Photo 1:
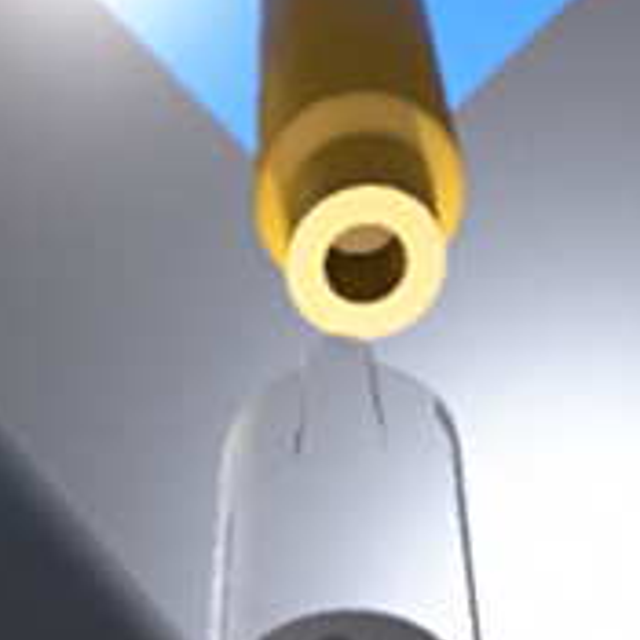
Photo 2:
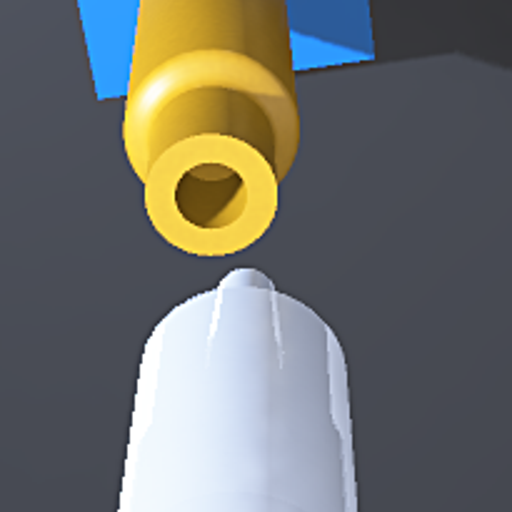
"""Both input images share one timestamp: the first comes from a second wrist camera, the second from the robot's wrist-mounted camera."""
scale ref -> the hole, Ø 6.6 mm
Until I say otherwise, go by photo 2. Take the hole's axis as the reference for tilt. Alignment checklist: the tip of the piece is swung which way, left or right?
right
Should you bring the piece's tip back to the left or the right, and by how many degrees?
The left, 2°
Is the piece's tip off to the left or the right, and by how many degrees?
The right, 2°
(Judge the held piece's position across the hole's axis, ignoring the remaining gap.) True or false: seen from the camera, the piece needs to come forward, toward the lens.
False
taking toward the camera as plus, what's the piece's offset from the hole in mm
+1 mm
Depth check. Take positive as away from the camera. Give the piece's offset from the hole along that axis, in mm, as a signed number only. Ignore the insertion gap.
-1
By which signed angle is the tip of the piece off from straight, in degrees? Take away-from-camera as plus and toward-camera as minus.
+2°
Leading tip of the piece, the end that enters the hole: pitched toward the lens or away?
Away
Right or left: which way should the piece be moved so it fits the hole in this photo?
left
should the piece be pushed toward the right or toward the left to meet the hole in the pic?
toward the left
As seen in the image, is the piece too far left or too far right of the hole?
Too far right
